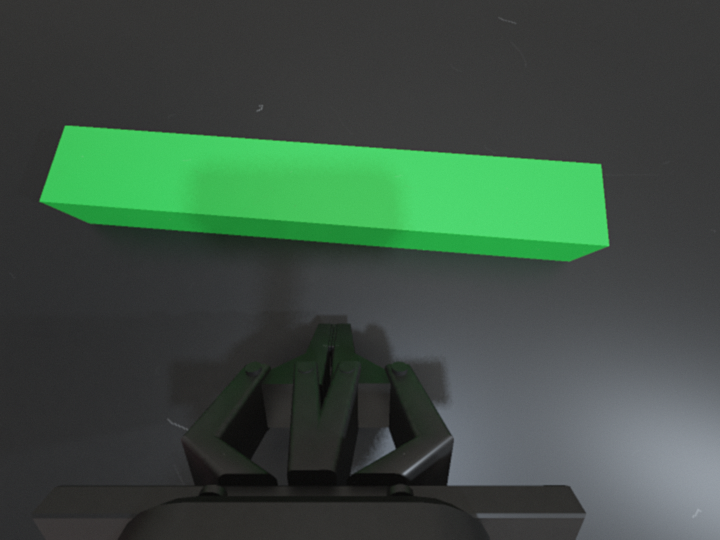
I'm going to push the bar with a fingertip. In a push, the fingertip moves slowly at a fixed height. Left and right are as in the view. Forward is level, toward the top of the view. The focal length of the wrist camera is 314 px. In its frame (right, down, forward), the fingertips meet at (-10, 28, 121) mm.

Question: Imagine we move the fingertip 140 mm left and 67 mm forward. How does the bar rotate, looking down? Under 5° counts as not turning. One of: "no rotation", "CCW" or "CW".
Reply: no rotation

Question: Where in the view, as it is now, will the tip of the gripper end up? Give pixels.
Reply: (16, 184)
